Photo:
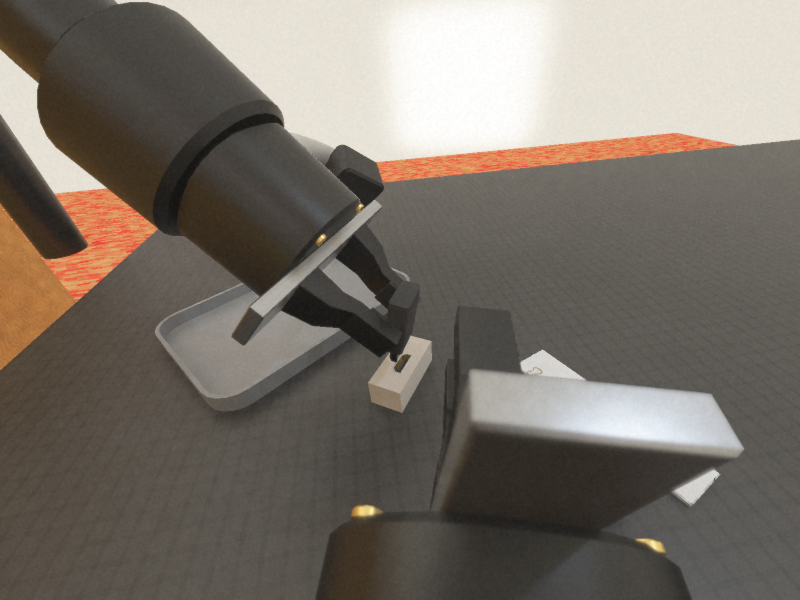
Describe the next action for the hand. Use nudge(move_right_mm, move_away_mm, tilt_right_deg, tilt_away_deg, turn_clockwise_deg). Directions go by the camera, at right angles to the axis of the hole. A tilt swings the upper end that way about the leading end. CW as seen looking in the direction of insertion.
nudge(2.2, 5.0, -10, 5, 7)
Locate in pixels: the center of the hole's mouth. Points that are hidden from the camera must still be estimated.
(401, 362)
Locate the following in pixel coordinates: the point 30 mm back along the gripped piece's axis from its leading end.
(403, 308)
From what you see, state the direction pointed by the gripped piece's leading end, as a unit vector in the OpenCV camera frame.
[-0.13, 0.75, 0.64]
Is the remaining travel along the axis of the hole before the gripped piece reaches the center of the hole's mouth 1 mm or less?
No
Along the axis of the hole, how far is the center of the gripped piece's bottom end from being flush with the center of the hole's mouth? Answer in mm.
12.9 mm
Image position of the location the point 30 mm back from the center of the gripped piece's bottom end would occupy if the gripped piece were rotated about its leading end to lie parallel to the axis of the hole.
(391, 305)
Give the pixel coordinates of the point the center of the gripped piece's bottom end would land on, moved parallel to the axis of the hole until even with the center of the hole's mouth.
(398, 369)
